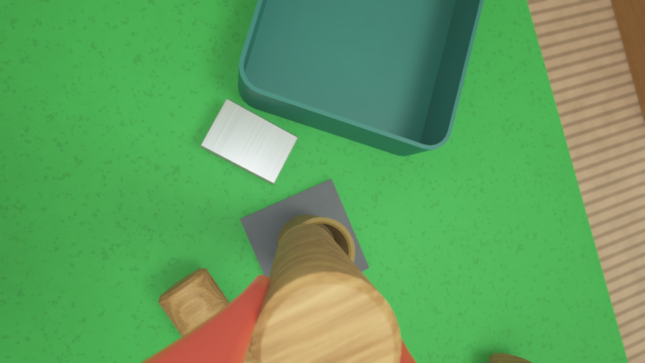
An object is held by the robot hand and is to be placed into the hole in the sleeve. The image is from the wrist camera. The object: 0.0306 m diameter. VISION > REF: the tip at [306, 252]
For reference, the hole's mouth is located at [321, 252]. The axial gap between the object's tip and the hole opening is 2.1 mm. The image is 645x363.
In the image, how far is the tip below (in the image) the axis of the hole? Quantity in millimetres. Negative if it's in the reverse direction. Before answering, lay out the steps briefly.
Tip at [306, 252], hole at [321, 252]
Gap along the axis ≈ 2.1 mm
Pushed straight in, it lands at [305, 252]
Its miss has a component of 1.3 px toward the top of the picture
Scale that way ≈ 1.9 px/mm
Offset = 1.3 / 1.9 = 0.7 mm
Answer: -0.7
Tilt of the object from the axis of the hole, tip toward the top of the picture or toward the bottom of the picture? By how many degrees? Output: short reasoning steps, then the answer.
Tip at [306, 252]
50 mm back along its center line: [310, 271]
If it were straight, that would be at [328, 268]
The difference has a component of 2.4 px toward the bottom of the picture
At about 2.52 px/mm, that's 2.4 / 2.52 = 1.0 mm
Its back end leans asin(1.0 / 50) = 1° that way, so its tip points toward the top of the picture
Answer: 1° up
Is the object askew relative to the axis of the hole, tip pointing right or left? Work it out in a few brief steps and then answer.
Tip at [306, 252]
50 mm back along its center line: [310, 271]
If it were straight, that would be at [328, 268]
The difference has a component of 17.7 px left
At about 2.45 px/mm, that's 17.7 / 2.45 = 7.2 mm
Its back end leans asin(7.2 / 50) = 8° that way, so its tip points right
Answer: Right
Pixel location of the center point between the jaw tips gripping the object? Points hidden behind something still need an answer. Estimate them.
[322, 309]
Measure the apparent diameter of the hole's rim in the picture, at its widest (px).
59
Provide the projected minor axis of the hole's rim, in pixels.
56
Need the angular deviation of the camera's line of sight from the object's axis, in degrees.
9
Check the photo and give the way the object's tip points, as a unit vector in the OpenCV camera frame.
[-0.07, 0.03, 1.00]
